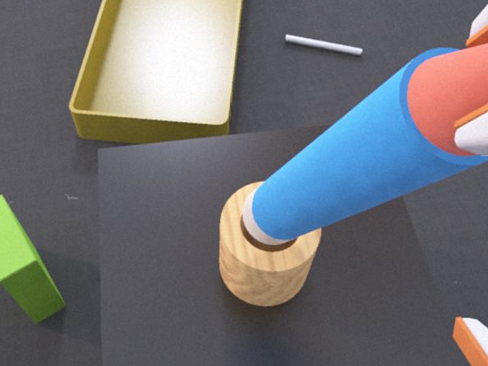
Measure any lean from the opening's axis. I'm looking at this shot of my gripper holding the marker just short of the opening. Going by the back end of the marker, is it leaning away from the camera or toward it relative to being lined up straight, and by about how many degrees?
Toward the camera, 15°

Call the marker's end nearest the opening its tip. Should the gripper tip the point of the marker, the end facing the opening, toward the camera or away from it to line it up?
Toward the camera

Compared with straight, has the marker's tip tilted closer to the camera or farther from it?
Farther from the camera.

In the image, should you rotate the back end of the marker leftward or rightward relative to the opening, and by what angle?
Leftward, 15°

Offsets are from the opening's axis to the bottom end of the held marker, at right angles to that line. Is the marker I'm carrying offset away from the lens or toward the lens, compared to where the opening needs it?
It's offset toward the lens.

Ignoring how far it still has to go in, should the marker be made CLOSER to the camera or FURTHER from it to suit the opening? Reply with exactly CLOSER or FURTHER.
FURTHER
